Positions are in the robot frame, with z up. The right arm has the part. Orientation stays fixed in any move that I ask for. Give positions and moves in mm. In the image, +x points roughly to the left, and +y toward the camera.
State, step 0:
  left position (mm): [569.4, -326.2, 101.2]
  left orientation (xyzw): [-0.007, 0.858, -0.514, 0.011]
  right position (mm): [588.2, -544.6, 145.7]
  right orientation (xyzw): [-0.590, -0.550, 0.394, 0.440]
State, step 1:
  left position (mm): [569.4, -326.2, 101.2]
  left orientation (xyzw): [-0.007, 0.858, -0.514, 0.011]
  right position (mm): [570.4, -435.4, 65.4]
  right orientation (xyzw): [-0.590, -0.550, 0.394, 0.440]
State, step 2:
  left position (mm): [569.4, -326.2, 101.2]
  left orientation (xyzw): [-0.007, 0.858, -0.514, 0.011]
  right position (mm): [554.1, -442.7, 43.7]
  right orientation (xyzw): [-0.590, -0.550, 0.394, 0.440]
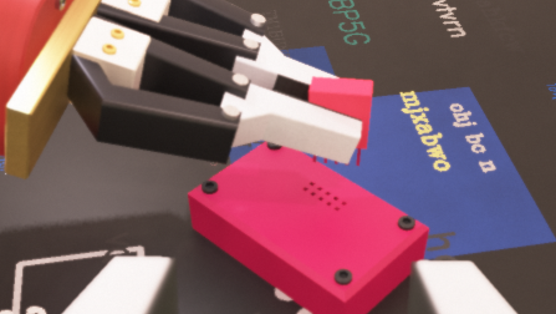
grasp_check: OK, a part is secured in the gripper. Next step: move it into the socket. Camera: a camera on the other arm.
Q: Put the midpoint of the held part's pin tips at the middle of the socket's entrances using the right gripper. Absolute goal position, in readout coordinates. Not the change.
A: [557.7, -437.9, 32.2]
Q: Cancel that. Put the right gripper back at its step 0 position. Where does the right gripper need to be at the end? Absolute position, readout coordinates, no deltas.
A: [588.2, -544.6, 145.7]
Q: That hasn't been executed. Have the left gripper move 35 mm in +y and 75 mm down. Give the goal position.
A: [569.4, -291.2, 26.2]
